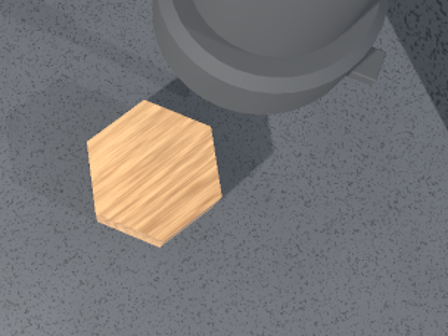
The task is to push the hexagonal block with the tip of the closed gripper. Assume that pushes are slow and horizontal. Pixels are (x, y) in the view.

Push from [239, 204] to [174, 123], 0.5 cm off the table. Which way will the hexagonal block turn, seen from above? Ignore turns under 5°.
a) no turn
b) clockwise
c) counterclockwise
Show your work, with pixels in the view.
In the view, it goes mostly up.
The center of mass is at [152, 175]. Projected to the push's height, it's at [151, 179].
The push's line passes right of the center of mass.
Pushing up, right of the center of mass, turns it counterclockwise.
Answer: c
